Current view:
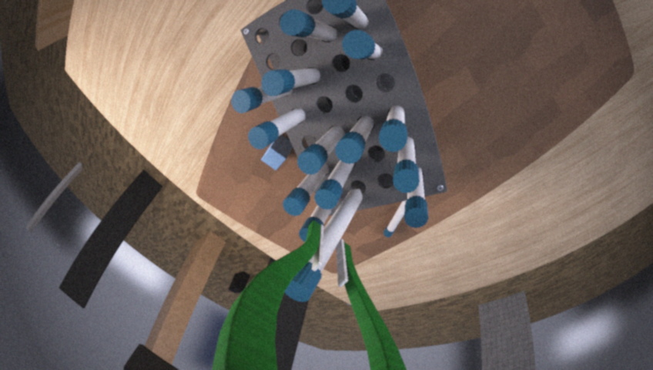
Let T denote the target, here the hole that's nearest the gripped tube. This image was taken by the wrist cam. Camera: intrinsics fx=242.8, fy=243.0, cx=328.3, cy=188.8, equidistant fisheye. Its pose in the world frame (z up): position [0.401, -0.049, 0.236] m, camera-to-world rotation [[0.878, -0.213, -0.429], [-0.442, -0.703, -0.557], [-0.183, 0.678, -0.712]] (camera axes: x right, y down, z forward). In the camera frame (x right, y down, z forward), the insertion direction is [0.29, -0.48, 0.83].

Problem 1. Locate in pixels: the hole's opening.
(357, 187)

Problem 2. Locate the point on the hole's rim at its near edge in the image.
(360, 180)

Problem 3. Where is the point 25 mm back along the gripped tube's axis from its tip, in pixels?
(349, 205)

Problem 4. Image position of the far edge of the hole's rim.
(355, 194)

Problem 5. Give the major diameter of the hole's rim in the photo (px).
16

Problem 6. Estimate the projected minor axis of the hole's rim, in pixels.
14

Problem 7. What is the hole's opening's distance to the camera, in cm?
20.0 cm

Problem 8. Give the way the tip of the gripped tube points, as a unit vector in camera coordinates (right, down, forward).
[0.36, -0.42, 0.83]

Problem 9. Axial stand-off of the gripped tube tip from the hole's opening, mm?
11 mm

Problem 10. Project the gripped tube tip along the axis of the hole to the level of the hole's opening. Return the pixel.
(361, 183)

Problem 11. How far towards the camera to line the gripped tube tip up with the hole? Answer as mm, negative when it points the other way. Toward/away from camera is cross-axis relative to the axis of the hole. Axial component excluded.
-5

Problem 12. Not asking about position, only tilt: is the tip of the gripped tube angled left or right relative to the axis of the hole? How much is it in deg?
5° right

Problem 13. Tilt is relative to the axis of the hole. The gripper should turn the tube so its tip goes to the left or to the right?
So the tip goes to the left.

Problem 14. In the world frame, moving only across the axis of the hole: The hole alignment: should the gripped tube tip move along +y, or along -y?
-y

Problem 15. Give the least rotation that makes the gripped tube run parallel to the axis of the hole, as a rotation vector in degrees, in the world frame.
[5, 3, -1]

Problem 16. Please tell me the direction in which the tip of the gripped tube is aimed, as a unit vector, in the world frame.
[0.05, -0.33, -0.94]

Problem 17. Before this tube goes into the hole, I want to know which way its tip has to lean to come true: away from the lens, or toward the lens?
Toward the lens

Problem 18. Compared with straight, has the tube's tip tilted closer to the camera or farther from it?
Farther from the camera.

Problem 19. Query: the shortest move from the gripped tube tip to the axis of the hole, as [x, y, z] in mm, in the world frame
[-3.9, -2.7, 0.7]
